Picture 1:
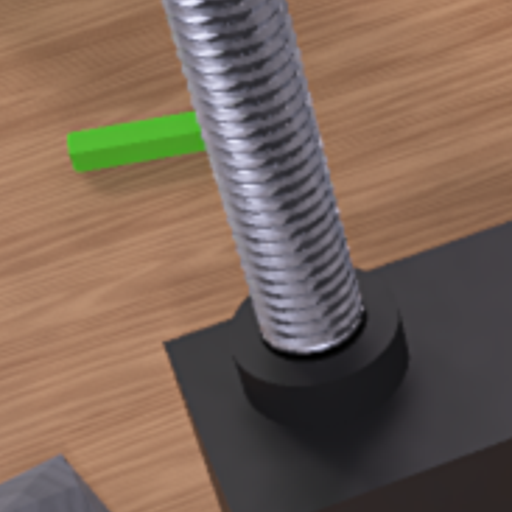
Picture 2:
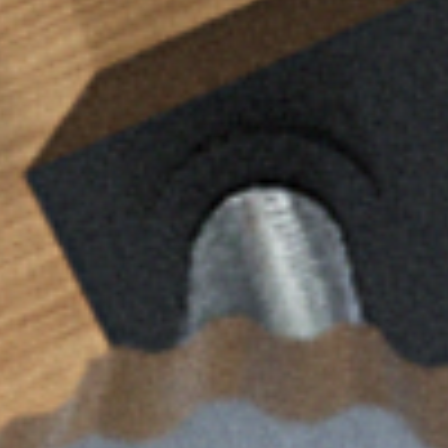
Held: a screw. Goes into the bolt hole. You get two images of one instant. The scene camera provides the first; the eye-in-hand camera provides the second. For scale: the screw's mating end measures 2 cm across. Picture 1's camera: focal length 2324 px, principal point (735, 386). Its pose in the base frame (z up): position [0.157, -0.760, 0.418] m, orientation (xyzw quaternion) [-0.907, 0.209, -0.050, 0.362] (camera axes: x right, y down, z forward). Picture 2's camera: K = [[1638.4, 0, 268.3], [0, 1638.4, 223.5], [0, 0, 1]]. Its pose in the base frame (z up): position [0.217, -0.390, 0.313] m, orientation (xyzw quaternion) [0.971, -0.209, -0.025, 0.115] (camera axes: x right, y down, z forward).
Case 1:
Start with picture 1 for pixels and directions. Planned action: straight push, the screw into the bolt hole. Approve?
Yes. It's lined up and straight, so guide it straight in.
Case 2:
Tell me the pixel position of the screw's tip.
(312, 318)
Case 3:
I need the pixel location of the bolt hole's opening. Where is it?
(313, 323)
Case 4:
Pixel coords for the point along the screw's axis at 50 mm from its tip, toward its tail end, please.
(256, 116)
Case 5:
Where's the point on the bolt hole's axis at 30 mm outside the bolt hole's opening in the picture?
(281, 207)
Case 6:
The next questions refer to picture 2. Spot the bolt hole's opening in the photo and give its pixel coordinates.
(269, 257)
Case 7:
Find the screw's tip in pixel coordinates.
(269, 260)
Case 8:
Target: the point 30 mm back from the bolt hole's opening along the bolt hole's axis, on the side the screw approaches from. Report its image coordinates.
(270, 325)
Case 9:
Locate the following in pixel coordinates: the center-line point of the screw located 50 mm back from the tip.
(270, 390)
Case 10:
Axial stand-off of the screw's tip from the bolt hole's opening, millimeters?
1.5 mm
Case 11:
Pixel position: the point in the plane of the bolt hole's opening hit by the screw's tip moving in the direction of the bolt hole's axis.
(269, 258)
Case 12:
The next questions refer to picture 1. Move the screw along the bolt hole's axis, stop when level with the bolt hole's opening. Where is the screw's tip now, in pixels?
(313, 323)
